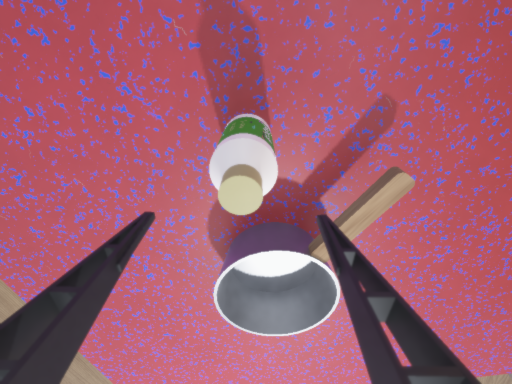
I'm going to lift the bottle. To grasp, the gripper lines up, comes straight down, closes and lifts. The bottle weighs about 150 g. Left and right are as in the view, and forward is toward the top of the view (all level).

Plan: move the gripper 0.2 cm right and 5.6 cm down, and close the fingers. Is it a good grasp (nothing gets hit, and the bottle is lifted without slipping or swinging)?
Yes

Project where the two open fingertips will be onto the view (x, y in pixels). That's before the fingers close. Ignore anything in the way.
(186, 172) and (303, 174)

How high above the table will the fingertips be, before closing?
9.2 cm

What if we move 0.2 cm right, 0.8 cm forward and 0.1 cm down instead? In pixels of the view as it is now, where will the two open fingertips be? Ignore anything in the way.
(155, 200) and (321, 203)

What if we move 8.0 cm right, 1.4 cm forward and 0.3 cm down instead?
(306, 190) and (473, 193)

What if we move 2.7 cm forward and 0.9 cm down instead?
(151, 161) and (318, 164)

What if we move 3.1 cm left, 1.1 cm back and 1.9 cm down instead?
(121, 212) and (258, 214)

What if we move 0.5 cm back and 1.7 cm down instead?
(167, 205) and (309, 207)

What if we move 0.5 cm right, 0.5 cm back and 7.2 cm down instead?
(195, 170) and (303, 172)

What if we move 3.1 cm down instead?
(172, 188) and (306, 190)
